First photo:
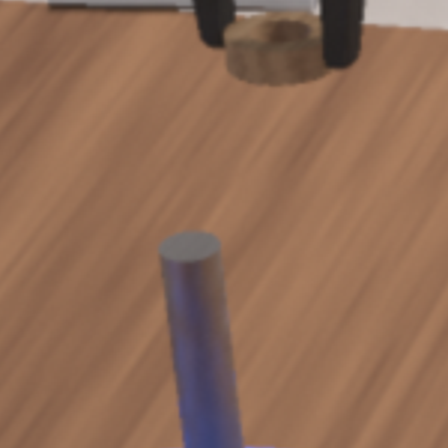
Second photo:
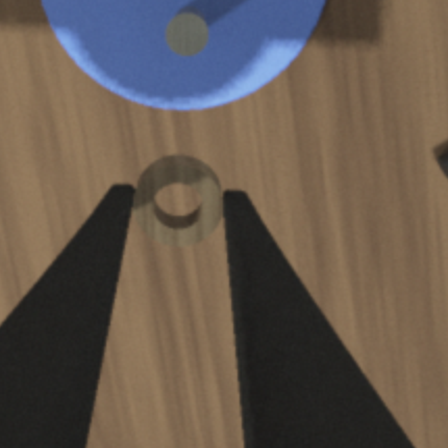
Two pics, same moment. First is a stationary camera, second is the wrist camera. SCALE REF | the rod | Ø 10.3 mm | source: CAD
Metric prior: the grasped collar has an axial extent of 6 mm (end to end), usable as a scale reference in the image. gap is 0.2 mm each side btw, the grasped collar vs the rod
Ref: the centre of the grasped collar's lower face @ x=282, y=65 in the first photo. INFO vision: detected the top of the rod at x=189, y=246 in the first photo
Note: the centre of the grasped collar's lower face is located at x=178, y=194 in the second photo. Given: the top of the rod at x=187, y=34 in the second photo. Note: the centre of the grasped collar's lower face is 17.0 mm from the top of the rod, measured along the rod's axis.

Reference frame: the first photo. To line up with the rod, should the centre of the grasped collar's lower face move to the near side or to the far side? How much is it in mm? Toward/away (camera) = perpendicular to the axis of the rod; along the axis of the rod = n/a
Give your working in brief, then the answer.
Leading end at x=282, y=65, rod at x=189, y=246
Gap along the axis ≈ 17.0 mm
Pushed straight on, it lands at x=291, y=155
Its miss has a component of 79.3 px to the far side
Scale that way ≈ 2.81 px/mm
Offset = 79.3 / 2.81 = 28.2 mm
=> near side, 28.2 mm
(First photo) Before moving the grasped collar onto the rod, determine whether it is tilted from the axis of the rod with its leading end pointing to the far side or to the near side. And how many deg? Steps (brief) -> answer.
Leading end at x=282, y=65
10 mm back along its center line: x=279, y=9
If it were straight, that would be at x=277, y=11
The difference has a component of 2.2 px to the far side
At about 2.58 px/mm, that's 2.2 / 2.58 = 0.9 mm
Its back end leans asin(0.9 / 10) = 5° that way, so its leading end points to the near side
=> near side, 5 degrees
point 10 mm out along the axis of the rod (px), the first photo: x=183, y=192
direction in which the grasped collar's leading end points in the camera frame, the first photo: [0.04, 0.87, 0.50]
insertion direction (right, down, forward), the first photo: [0.08, 0.82, 0.57]
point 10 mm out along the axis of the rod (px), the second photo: x=186, y=38
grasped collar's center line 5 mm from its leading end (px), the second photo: x=178, y=204
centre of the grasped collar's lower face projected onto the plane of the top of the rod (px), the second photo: x=180, y=170
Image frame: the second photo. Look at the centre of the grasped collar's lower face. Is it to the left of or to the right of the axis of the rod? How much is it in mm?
left, 1.5 mm
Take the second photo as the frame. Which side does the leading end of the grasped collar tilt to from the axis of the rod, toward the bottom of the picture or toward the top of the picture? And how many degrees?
up, 6 degrees
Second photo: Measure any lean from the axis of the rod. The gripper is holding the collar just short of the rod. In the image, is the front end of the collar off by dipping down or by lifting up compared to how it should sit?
up
